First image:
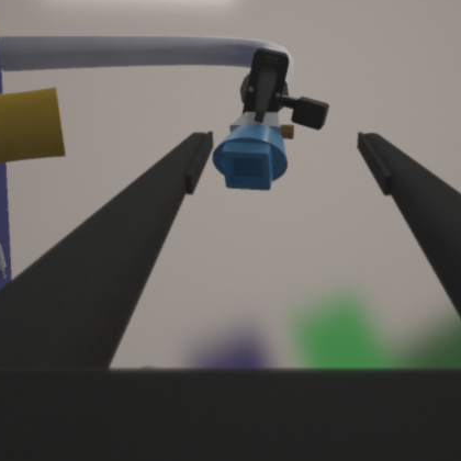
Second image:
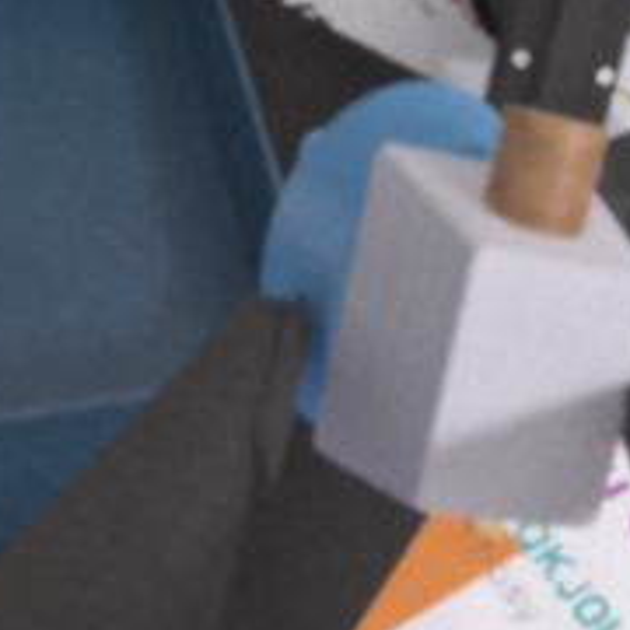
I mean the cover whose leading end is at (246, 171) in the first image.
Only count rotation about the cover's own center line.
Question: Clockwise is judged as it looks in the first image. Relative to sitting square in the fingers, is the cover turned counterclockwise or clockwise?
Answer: Counterclockwise

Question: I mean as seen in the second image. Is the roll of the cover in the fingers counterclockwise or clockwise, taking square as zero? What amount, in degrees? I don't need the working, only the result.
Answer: 13 degrees clockwise

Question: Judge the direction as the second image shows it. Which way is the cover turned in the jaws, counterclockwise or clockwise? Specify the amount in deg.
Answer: 13 degrees clockwise

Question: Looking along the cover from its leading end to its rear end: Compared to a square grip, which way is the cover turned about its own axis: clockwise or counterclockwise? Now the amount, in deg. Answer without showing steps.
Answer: 13 degrees counterclockwise
